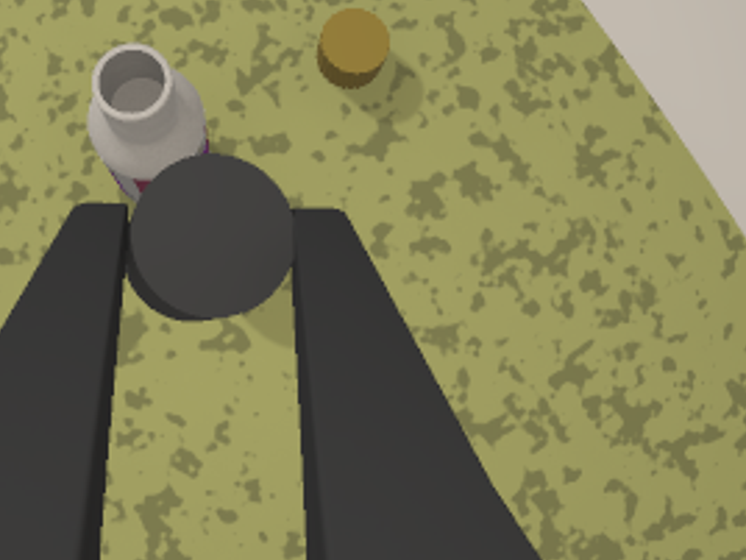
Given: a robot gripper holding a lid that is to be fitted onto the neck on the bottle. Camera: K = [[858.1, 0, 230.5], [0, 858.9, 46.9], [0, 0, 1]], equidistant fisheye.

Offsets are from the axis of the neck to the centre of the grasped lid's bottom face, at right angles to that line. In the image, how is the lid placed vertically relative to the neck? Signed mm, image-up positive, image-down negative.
-38 mm
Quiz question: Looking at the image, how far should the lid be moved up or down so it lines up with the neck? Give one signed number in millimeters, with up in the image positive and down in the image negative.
+38 mm
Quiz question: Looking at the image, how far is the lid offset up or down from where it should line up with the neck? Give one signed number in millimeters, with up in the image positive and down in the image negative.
-38 mm
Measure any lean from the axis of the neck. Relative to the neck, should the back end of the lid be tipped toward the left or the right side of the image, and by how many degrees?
Toward the left side, 10 degrees
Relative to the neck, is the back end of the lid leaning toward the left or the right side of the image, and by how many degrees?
Toward the right side, 10 degrees
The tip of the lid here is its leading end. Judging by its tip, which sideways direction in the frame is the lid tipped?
Left
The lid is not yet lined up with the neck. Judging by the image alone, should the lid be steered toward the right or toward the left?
Toward the left
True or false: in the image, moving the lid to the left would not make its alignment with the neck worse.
True
